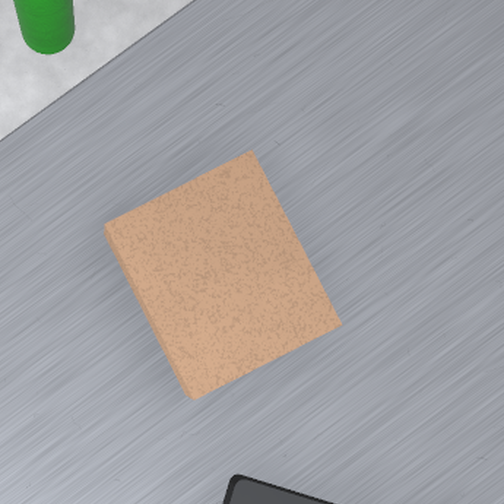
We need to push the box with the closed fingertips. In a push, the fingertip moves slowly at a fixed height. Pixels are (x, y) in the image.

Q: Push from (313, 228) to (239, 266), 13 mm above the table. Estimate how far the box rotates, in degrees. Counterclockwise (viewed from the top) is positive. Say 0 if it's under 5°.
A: 0

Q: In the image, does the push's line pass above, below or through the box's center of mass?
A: Through it
